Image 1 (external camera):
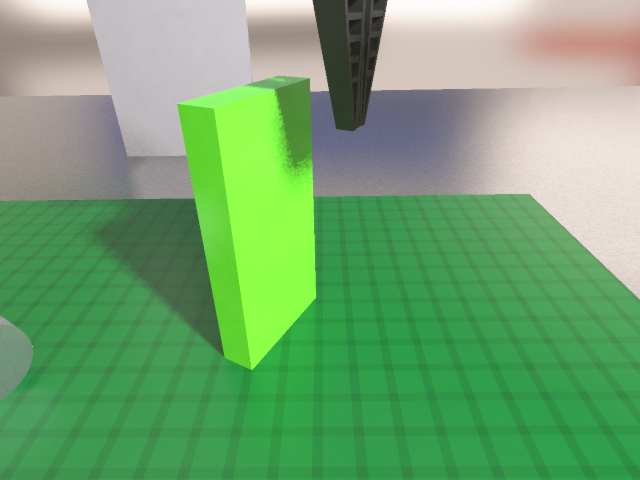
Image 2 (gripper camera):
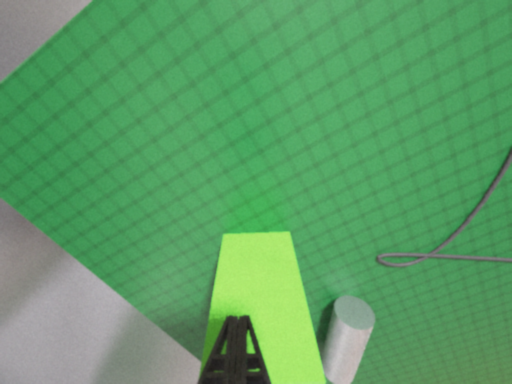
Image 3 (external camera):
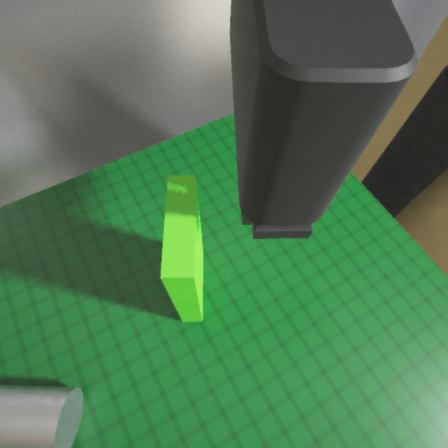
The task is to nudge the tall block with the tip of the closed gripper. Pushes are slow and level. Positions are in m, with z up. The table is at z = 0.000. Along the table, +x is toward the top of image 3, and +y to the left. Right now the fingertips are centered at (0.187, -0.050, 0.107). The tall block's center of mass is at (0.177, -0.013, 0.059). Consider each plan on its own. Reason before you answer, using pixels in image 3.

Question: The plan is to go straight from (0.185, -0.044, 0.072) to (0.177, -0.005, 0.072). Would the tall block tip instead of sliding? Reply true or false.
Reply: Center of mass: (188, 261)
Path: (233, 243) to (174, 255)
The push is 0.072 m up, and the edge of the base is 0.009 m past the center of mass.
Tipping takes table friction over about 0.1, and most tables have more.
Answer: true

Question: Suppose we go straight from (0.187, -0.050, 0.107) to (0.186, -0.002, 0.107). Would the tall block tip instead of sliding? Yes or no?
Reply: Center of mass: (188, 261)
Path: (247, 217) to (164, 217)
The push is 0.107 m up, and the edge of the base is 0.009 m past the center of mass.
Tipping takes table friction over about 0.1, and most tables have more.
Answer: Yes

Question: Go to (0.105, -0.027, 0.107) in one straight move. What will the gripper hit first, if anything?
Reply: Path of the gripper's tip: (247, 217) to (201, 372)
Height above the table: 0.107 m to 0.107 m
Nothing is in the way.
Answer: Nothing
